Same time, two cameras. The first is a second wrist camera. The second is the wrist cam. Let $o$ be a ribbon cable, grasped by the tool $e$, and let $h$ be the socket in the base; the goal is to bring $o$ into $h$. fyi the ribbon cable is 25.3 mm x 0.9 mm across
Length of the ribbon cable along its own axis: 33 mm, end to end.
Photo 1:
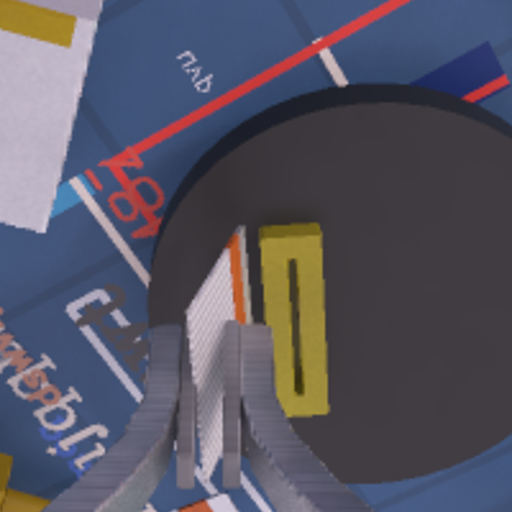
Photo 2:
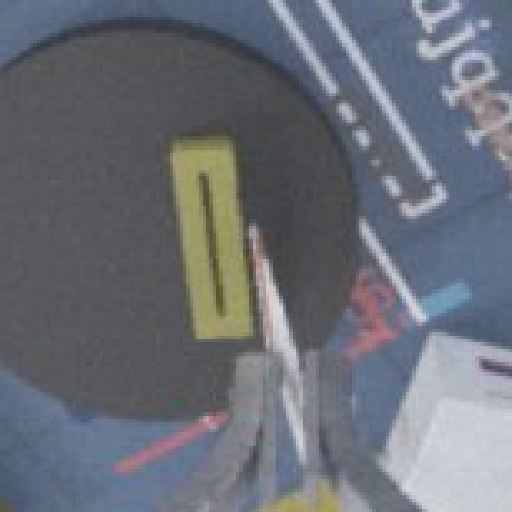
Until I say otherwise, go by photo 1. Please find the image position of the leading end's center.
(247, 302)

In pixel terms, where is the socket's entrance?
(295, 330)

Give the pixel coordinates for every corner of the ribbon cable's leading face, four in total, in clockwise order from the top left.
(238, 227), (244, 227), (256, 374), (250, 374)

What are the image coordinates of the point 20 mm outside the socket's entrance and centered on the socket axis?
(301, 403)

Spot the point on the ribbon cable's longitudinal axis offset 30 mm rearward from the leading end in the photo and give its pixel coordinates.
(202, 389)

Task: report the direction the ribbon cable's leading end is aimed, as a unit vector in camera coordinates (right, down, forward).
[0.21, -0.39, 0.90]

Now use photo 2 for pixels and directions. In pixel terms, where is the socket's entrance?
(212, 247)

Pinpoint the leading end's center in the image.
(261, 289)

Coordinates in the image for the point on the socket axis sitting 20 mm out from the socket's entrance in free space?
(202, 309)

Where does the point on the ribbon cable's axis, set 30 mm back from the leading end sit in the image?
(300, 413)

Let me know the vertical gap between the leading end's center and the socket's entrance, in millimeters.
2.1 mm

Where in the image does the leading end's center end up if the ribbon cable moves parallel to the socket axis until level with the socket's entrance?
(262, 282)

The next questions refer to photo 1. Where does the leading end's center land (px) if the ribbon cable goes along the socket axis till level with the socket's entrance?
(247, 295)

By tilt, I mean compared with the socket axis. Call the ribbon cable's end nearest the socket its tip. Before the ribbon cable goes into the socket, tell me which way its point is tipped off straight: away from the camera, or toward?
Away

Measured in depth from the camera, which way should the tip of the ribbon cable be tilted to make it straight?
Toward the camera

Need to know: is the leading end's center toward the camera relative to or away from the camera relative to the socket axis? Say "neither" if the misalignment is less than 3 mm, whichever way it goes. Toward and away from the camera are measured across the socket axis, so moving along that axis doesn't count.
Toward

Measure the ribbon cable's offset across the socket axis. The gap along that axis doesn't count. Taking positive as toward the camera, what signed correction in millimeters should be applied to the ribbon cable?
-6.9 mm

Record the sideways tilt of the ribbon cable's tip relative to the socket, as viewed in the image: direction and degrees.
Right, 11.8°

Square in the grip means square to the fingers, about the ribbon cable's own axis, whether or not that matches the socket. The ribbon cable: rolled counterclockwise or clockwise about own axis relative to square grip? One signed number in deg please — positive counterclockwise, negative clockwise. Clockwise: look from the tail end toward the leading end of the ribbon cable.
4.1

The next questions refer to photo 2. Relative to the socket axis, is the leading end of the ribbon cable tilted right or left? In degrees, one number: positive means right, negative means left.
-13.2
